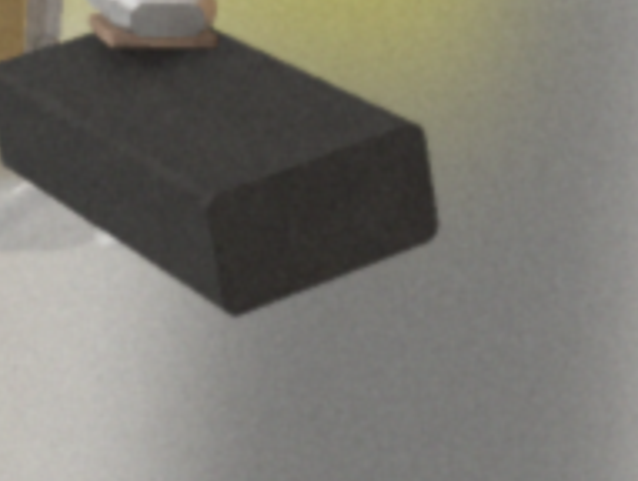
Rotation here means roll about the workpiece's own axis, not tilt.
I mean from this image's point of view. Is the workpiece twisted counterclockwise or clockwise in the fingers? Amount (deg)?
Counterclockwise, 15°
